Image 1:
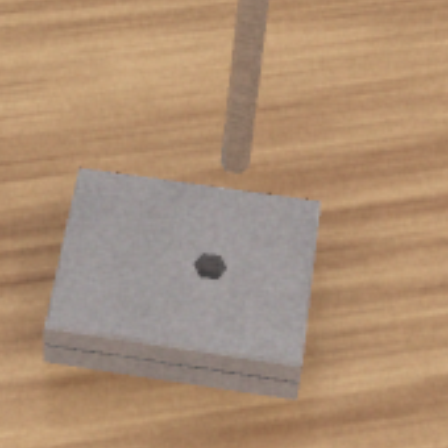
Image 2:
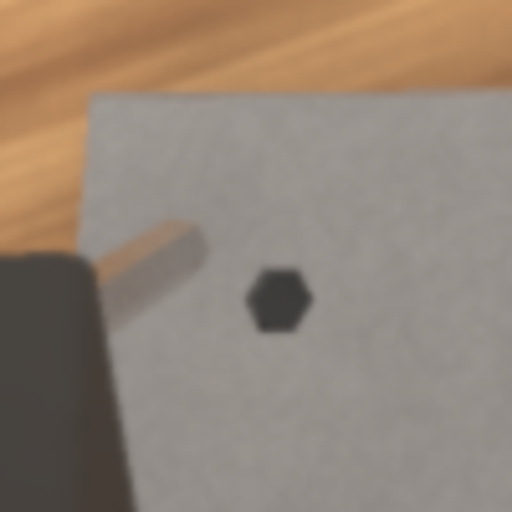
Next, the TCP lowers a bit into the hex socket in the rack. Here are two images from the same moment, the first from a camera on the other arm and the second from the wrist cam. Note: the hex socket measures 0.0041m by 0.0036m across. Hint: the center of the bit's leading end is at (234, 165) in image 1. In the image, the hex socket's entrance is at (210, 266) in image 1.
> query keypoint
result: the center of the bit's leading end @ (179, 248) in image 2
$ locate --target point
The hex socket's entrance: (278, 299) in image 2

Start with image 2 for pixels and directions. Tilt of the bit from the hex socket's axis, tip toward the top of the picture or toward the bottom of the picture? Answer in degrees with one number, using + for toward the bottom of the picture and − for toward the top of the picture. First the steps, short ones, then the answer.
Tip at (179, 248)
10 mm back along its center line: (136, 276)
If it were straight, that would be at (138, 240)
The difference has a component of 36.5 px toward the bottom of the picture
At about 22.21 px/mm, that's 36.5 / 22.21 = 1.6 mm
Its back end leans asin(1.6 / 10) = 9° that way, so its tip points toward the top of the picture
Final answer: -9

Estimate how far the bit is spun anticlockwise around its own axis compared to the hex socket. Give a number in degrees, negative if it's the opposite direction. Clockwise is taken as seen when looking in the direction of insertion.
-8

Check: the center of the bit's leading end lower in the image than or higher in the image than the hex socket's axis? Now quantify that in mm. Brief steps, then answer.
Tip at (179, 248), hex socket at (278, 299)
Gap along the axis ≈ 21.7 mm
Pushed straight in, it lands at (252, 264)
Its miss has a component of 35.5 px toward the top of the picture
Scale that way ≈ 17.96 px/mm
Offset = 35.5 / 17.96 = 2.0 mm
Final answer: 2.0 mm higher

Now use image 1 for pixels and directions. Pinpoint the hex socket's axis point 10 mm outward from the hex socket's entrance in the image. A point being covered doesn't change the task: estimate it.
(215, 214)

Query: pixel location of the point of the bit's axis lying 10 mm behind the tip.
(242, 95)

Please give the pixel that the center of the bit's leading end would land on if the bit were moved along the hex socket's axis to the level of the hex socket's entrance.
(222, 282)
